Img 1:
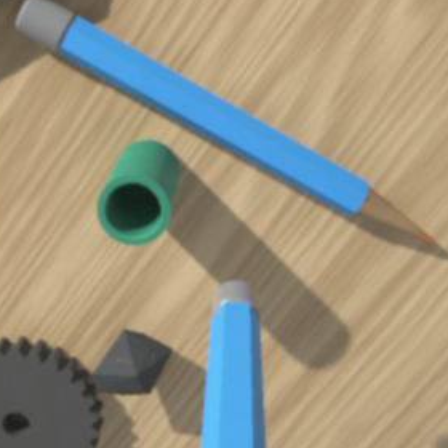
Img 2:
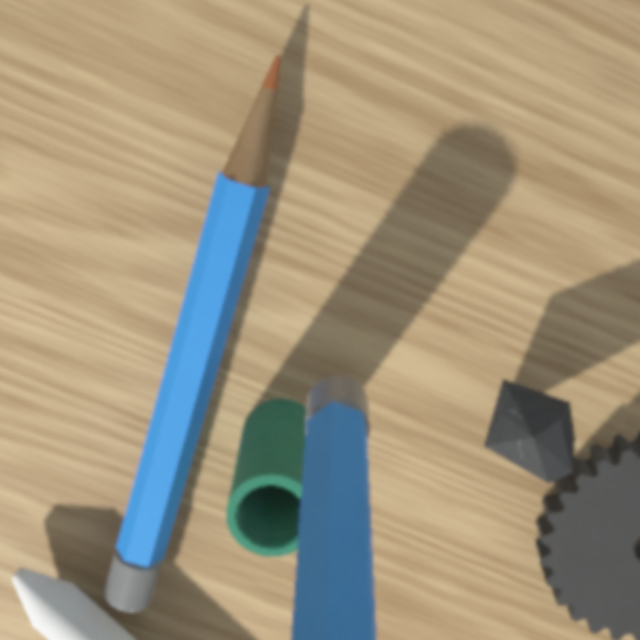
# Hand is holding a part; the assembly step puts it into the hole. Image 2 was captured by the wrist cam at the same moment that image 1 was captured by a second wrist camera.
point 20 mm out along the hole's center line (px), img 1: (123, 238)
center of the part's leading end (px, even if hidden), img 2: (337, 402)
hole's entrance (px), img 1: (133, 210)
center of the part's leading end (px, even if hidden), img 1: (236, 300)
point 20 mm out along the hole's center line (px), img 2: (264, 571)
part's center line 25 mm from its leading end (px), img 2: (336, 466)
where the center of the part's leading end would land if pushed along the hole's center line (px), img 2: (337, 380)
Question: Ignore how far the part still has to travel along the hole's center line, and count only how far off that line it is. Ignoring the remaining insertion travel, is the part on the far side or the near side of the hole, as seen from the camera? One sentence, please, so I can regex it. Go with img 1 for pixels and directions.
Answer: It is on the far side.
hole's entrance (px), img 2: (271, 516)
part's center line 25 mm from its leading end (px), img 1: (235, 348)
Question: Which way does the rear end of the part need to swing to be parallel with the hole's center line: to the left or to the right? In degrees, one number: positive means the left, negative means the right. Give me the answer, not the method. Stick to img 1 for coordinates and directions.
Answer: 0
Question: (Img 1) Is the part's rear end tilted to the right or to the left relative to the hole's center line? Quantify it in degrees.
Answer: 0°
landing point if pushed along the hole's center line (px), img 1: (236, 283)
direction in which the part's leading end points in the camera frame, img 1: [0.00, -0.34, 0.94]
